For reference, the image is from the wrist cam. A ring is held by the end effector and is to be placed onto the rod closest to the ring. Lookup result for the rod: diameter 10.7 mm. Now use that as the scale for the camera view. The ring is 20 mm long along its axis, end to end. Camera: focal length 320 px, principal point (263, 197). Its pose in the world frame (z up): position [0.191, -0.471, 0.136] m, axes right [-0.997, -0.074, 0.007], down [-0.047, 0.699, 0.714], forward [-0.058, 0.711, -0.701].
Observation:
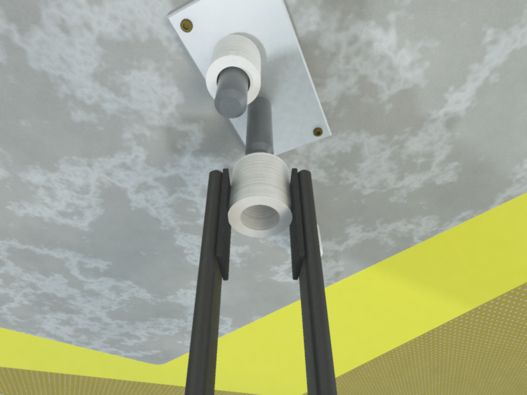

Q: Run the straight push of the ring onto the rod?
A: Yes. It's lined up and straight, so guide it straight on.
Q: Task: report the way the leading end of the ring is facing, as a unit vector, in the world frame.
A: [-0.01, -0.01, -1.00]
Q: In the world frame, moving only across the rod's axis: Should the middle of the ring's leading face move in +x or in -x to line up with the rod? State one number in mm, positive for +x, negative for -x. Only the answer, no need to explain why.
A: 0.4
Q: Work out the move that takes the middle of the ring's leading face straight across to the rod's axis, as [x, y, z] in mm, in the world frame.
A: [0.4, 0.1, 0.0]
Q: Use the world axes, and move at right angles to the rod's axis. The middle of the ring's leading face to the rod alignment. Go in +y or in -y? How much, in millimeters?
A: +y, 0.1 mm
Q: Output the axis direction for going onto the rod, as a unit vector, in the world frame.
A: [0.00, 0.00, -1.00]
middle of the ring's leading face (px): (260, 174)
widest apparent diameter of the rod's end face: 19 px
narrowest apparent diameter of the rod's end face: 15 px
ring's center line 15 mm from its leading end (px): (260, 206)
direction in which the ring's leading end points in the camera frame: [0.01, -0.72, 0.69]
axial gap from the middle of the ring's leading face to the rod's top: 9.9 mm
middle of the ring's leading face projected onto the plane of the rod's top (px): (260, 156)
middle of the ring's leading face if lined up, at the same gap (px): (259, 174)
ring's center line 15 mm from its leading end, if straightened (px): (260, 205)
